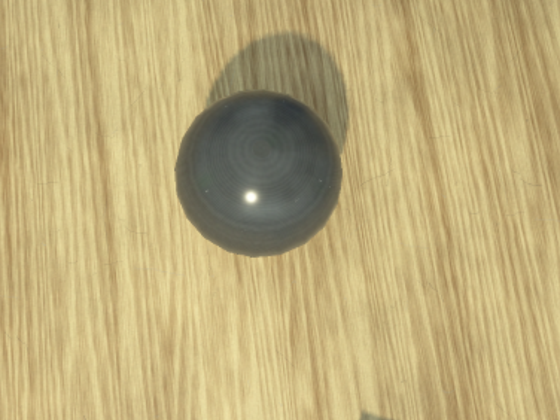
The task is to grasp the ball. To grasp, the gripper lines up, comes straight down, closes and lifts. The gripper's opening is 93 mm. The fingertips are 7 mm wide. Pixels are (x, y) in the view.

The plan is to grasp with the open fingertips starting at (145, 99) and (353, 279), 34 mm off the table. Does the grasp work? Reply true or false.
true
